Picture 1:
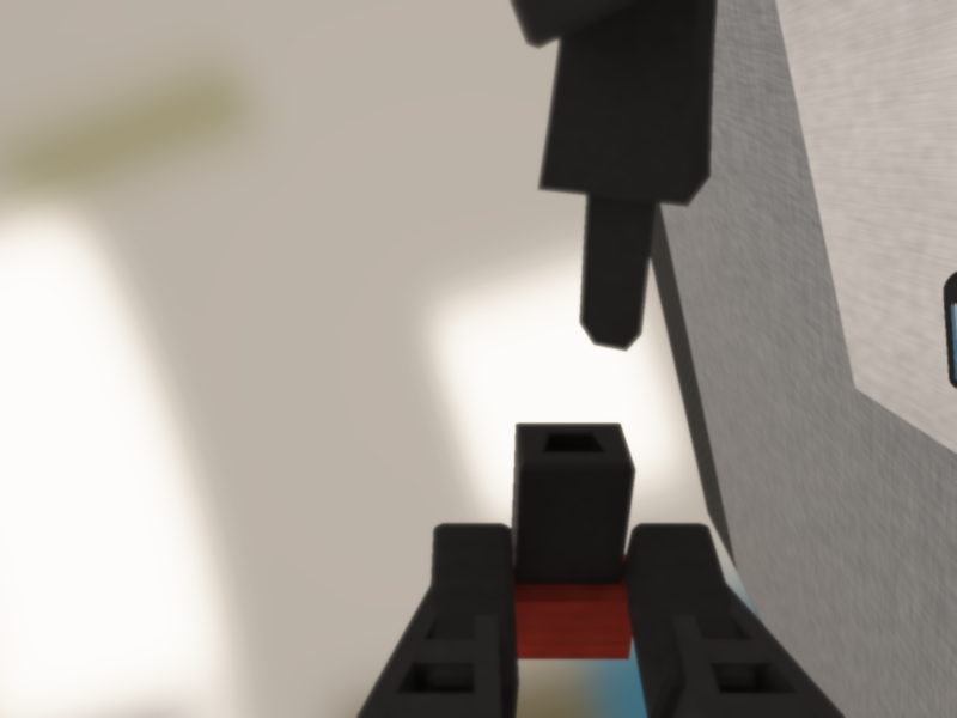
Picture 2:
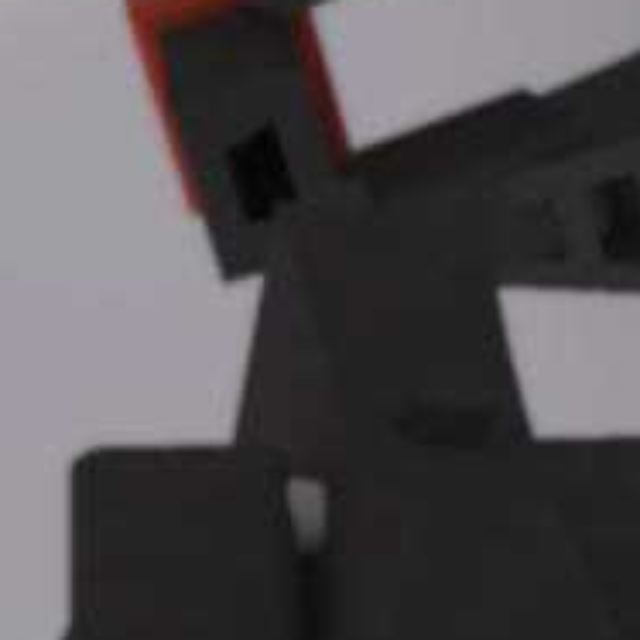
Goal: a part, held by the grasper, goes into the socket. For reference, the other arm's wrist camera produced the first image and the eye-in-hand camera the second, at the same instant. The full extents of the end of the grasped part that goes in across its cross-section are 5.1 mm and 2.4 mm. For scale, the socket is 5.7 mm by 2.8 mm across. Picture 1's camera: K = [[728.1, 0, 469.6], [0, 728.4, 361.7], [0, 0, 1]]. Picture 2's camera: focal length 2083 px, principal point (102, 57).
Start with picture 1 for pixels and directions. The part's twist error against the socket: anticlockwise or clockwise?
The twist error is clockwise.

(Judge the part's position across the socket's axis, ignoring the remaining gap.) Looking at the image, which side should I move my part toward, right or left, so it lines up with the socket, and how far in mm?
Left, 2.6 mm

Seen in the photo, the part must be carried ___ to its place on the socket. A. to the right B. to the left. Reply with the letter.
B

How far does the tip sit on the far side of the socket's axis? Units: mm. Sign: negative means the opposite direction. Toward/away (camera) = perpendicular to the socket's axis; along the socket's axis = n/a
-2.0

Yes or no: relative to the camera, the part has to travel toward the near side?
No
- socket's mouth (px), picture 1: (572, 441)
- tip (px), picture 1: (612, 345)
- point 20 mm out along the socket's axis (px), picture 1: (590, 234)
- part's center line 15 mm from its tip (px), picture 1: (627, 160)
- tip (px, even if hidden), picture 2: (321, 209)
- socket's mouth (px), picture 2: (263, 180)
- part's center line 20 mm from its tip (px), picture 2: (379, 415)
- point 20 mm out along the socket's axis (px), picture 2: (301, 344)
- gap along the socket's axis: 11.4 mm
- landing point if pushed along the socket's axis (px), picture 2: (298, 129)
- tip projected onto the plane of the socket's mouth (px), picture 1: (600, 457)
